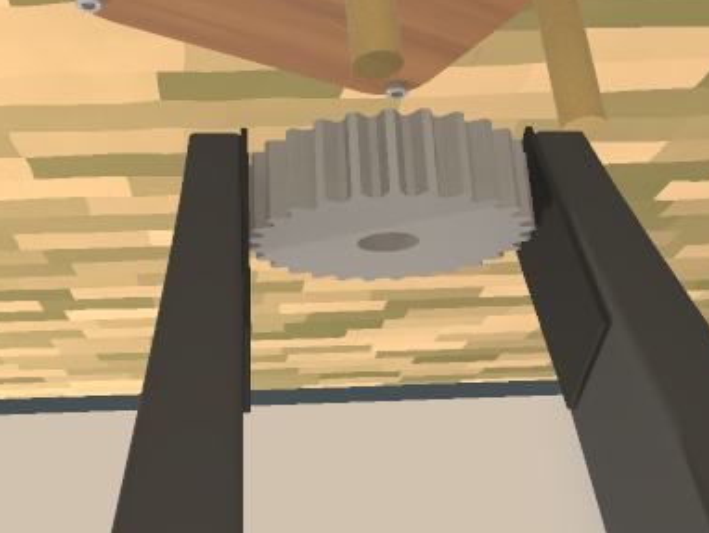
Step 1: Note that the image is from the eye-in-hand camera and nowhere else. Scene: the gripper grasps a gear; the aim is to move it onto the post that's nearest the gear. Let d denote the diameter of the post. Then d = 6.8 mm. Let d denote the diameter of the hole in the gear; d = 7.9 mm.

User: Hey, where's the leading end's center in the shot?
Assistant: [383, 169]

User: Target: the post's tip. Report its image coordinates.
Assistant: [377, 65]

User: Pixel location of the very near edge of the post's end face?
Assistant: [376, 50]

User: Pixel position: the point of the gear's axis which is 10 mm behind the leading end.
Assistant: [388, 242]

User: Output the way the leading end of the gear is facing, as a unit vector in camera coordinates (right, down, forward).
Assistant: [-0.01, -0.93, 0.36]

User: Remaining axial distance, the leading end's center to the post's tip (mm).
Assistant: 12.9 mm

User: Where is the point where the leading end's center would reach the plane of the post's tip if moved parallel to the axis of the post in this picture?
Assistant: [373, 86]

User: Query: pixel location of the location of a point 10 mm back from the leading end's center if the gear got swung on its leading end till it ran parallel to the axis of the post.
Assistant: [391, 240]

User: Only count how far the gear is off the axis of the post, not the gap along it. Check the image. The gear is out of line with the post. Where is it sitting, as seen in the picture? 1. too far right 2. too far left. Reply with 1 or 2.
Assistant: 2

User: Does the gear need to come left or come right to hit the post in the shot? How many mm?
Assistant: Right, 0.8 mm

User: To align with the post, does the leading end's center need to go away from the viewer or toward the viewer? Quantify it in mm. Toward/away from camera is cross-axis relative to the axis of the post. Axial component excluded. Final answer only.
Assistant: 5.1 mm toward

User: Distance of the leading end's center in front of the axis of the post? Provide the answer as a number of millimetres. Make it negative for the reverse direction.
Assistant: -5.1

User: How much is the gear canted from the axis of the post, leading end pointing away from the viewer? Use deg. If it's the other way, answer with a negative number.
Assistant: -4

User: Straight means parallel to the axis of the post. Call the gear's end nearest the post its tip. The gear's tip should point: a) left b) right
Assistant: a

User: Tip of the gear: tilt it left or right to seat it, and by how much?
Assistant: Left by 2°
